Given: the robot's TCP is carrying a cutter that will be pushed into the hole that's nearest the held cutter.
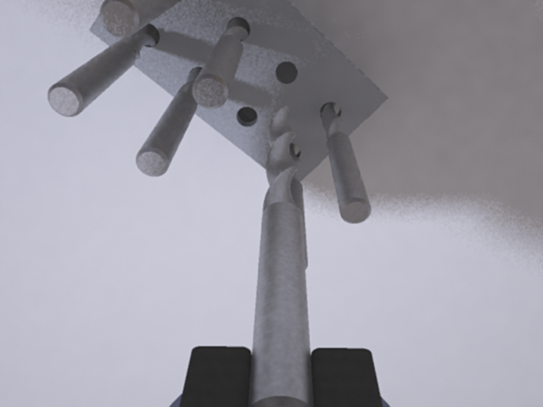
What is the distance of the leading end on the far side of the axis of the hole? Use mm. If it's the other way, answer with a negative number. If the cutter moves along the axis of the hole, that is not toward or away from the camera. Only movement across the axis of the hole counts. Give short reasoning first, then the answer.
Leading end at (282, 117), hole at (286, 72)
Gap along the axis ≈ 40.5 mm
Pushed straight in, it lands at (282, 79)
Its miss has a component of 6.6 px away from the camera
Scale that way ≈ 2.67 px/mm
Offset = 6.6 / 2.67 = 2.5 mm
So: 2.5
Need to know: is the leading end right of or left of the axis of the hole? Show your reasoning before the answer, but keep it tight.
Leading end at (282, 117), hole at (286, 72)
Gap along the axis ≈ 40.5 mm
Pushed straight in, it lands at (282, 79)
Its miss has a component of 3.7 px left
Scale that way ≈ 2.67 px/mm
Offset = 3.7 / 2.67 = 1.4 mm
So: left
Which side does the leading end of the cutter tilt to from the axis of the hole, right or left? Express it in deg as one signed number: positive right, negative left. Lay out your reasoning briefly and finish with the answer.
Leading end at (282, 117)
50 mm back along its center line: (282, 207)
If it were straight, that would be at (282, 205)
The difference has a component of 0.0 px right
At about 4.87 px/mm, that's 0.0 / 4.87 = 0.0 mm
Its back end leans asin(0.0 / 50) = 0° that way
So: 0
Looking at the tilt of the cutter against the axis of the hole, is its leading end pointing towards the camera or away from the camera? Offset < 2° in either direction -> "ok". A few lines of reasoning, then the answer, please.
Leading end at (282, 117)
50 mm back along its center line: (282, 207)
If it were straight, that would be at (282, 205)
The difference has a component of 2.1 px away from the camera
At about 4.14 px/mm, that's 2.1 / 4.14 = 0.5 mm
Its back end leans asin(0.5 / 50) = 1° that way, so its leading end points towards the camera
So: ok
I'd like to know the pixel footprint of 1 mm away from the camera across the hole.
2.7
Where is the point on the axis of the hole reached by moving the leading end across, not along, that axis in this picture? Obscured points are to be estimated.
(287, 110)
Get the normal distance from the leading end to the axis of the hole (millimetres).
2.8
